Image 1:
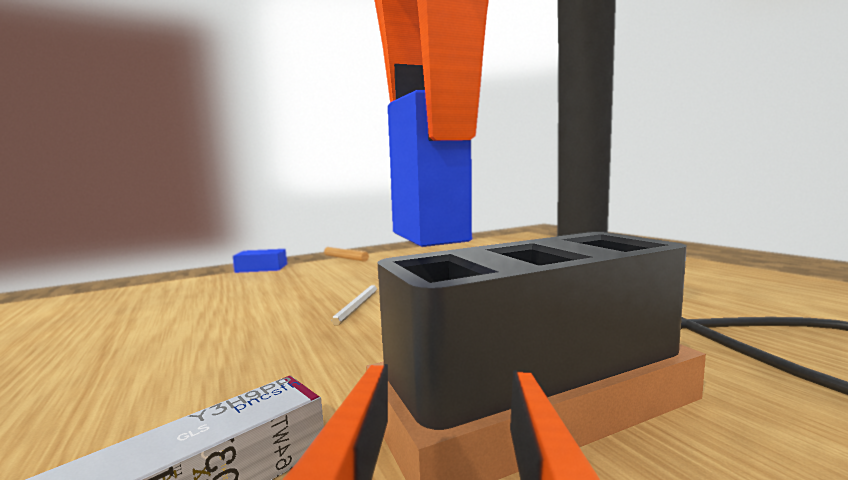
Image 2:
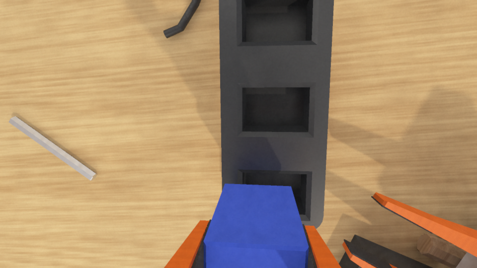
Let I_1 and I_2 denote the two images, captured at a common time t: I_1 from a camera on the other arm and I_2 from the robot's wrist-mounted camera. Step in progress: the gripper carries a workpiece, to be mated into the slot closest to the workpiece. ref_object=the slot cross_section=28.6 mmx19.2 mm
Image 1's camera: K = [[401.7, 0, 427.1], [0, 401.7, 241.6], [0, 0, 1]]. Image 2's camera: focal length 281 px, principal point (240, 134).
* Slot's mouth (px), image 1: (441, 266)
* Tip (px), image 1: (429, 237)
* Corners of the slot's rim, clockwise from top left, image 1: (399, 261), (448, 255), (490, 271), (433, 280)
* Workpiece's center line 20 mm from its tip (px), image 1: (428, 178)
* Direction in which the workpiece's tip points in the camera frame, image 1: [0.03, 0.98, 0.20]
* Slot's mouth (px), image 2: (273, 195)
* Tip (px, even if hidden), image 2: (257, 204)
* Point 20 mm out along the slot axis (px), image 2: (274, 215)
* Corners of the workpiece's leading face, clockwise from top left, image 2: (227, 184), (288, 187), (287, 223), (226, 220)
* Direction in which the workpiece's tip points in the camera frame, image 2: [0.07, -0.17, 0.98]
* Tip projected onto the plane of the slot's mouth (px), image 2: (258, 196)
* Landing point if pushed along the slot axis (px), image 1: (430, 262)
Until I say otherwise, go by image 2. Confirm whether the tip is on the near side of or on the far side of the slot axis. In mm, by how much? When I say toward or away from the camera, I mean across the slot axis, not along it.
Far side, 1.0 mm
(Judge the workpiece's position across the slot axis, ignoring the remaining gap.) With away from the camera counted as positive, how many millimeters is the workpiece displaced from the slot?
1.0 mm
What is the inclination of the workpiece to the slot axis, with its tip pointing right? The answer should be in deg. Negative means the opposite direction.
-2
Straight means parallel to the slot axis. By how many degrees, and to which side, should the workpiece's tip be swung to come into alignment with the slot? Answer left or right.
2 degrees, right
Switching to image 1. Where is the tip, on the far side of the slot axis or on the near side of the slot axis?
Far side
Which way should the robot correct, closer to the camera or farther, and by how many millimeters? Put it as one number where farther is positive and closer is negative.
-6.2 mm
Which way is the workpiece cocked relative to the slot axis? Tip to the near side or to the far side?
Far side
